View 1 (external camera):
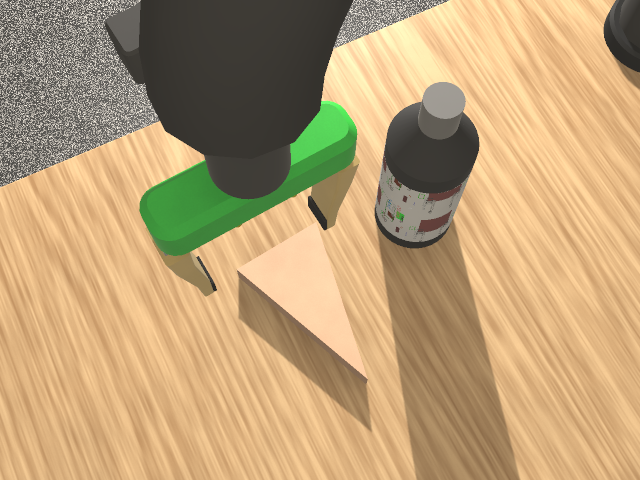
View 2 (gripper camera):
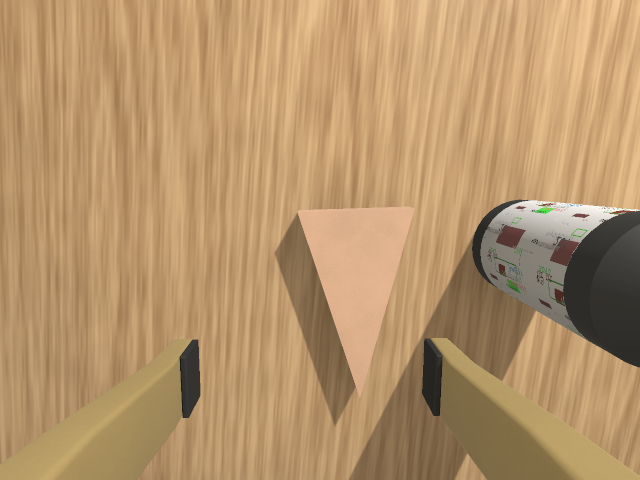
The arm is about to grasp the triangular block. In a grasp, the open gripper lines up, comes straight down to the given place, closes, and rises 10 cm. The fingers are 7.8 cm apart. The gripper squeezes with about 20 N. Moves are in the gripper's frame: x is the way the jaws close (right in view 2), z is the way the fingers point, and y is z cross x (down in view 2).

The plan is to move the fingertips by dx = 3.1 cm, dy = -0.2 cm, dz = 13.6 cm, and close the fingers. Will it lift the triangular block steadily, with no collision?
Yes.

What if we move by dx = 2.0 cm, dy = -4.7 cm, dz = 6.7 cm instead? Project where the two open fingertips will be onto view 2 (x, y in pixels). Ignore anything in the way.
(273, 215) and (430, 215)

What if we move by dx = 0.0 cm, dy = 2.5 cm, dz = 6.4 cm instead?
(235, 357) and (387, 356)

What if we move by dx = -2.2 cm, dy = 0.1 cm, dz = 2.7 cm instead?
(163, 340) and (351, 339)

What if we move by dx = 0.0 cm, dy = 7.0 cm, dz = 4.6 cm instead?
(231, 460) and (391, 459)

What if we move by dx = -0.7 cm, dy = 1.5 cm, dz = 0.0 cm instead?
(180, 407) and (400, 405)

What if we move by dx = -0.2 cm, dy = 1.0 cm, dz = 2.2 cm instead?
(211, 366) and (402, 365)

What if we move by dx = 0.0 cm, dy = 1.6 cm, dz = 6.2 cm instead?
(234, 342) and (388, 341)
